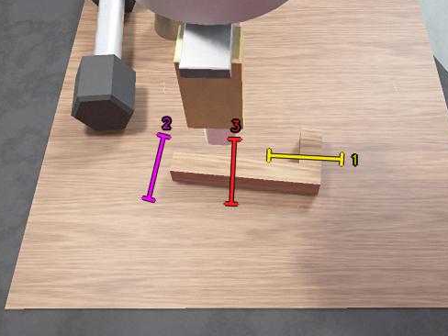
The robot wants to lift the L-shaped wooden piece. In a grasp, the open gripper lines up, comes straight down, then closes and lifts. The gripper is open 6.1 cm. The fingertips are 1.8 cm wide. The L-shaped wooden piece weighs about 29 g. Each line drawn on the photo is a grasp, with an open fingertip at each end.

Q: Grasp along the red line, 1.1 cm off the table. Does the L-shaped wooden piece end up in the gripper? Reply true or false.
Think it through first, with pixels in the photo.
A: Open fingertips: (231, 203) and (234, 139)
Way in: clear.
The fingers overlap it by 0.6 cm from their tips.
Width at the pads: 1.7 cm
Once gripped, the pads press on it about 5° from head-on.
Weight: about 29 g
Center of mass: (260, 168), 2.3 cm horizontally from the middle of where it's gripped
The pads can hold that.
Answer: true
